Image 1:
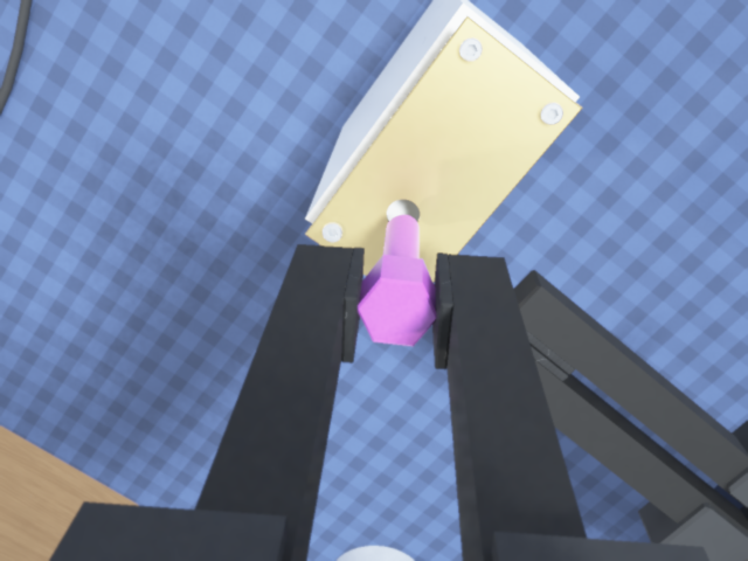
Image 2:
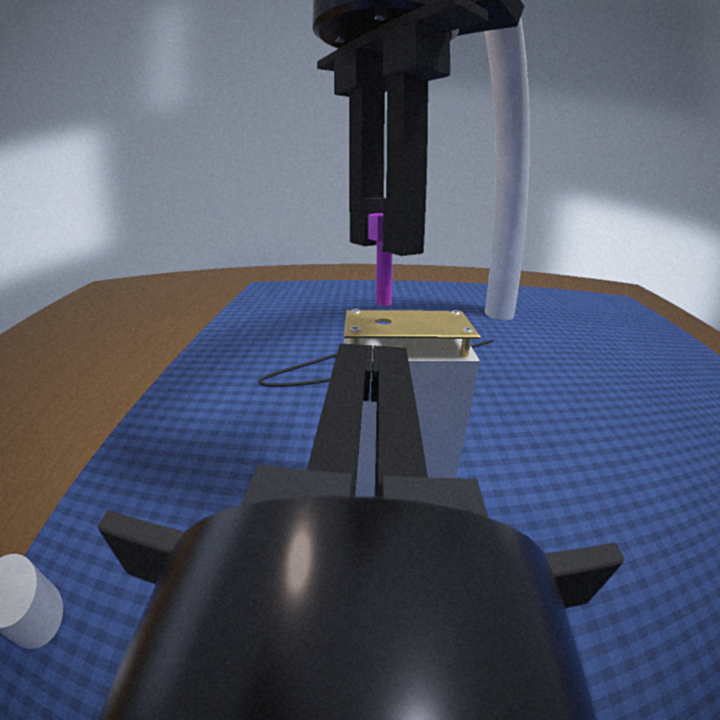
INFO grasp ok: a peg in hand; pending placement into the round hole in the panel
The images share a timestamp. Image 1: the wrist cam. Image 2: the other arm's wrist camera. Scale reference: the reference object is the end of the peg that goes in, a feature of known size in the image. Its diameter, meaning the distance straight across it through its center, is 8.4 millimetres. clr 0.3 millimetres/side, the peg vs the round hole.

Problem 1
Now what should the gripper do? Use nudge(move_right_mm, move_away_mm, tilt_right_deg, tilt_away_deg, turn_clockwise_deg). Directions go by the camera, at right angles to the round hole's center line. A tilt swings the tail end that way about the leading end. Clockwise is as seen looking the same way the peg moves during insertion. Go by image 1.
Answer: nudge(0.0, -0.3, 0, 0, 0)
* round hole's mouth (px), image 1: (403, 215)
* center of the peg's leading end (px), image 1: (402, 230)
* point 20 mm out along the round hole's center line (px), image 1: (402, 242)
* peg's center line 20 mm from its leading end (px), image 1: (400, 260)
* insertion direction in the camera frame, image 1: [0.05, -0.41, 0.91]
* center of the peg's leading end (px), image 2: (383, 303)
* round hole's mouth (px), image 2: (383, 321)
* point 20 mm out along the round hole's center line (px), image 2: (384, 286)
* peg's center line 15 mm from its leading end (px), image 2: (384, 275)
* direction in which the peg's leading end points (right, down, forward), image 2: [0.00, 0.89, 0.46]
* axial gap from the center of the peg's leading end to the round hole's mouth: 11 mm
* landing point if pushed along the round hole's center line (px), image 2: (383, 321)
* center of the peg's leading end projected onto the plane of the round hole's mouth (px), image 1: (403, 216)
